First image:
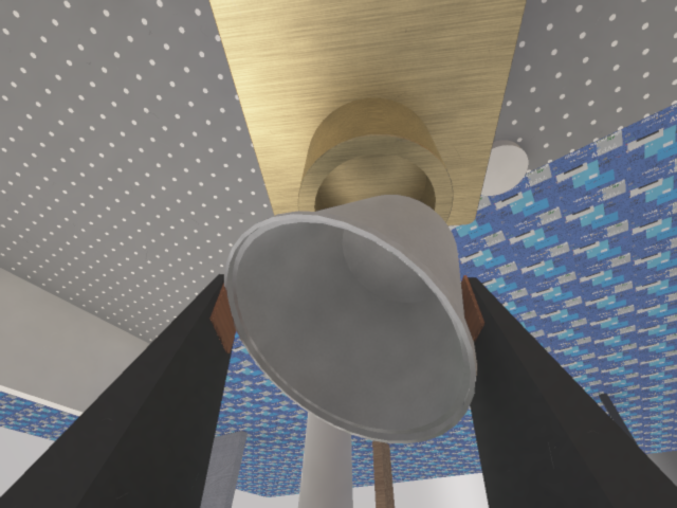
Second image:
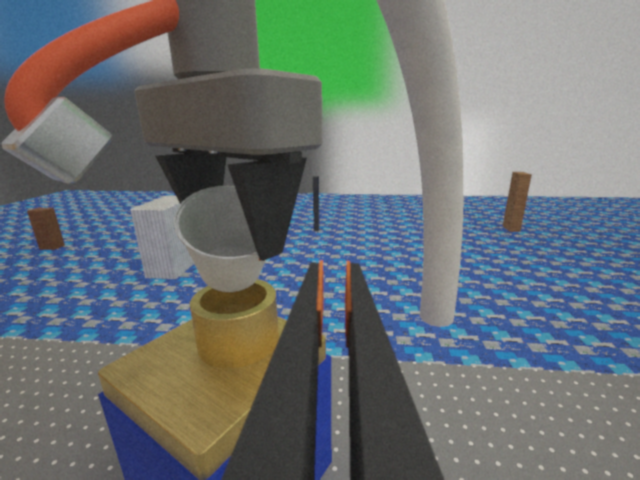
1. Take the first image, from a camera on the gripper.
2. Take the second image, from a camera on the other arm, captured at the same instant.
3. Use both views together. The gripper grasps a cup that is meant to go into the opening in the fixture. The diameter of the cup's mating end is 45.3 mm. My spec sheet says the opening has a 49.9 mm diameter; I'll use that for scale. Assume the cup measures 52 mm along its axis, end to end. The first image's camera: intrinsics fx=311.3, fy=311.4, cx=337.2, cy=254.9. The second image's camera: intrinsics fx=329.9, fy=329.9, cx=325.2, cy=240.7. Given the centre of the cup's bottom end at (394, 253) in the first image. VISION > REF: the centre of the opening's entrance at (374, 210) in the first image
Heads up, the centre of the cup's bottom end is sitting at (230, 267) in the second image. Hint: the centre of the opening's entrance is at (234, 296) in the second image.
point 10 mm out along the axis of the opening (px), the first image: (375, 225)
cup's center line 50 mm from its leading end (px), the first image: (331, 338)
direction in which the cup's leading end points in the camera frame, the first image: [0.46, -0.44, 0.77]
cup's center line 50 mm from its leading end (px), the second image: (230, 220)
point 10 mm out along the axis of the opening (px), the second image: (232, 284)
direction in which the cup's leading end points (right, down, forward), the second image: [-0.20, 0.67, 0.71]
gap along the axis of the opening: 20.9 mm
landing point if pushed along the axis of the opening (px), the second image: (233, 291)
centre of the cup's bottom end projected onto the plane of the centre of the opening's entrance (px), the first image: (389, 219)
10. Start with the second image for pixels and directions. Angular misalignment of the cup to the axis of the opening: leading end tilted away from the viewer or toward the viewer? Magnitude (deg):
away, 29 degrees
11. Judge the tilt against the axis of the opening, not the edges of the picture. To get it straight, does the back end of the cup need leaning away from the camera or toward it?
Away from the camera
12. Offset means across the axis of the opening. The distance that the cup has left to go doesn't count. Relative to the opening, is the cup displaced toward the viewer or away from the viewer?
Away from the viewer
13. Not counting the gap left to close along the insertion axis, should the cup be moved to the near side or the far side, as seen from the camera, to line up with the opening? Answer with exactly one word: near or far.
near
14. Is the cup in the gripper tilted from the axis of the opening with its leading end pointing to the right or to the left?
left
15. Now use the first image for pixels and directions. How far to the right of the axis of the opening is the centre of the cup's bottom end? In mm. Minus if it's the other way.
5.8
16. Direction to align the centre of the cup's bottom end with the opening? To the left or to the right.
left
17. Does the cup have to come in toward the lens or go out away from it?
in
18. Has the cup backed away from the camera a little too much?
Yes
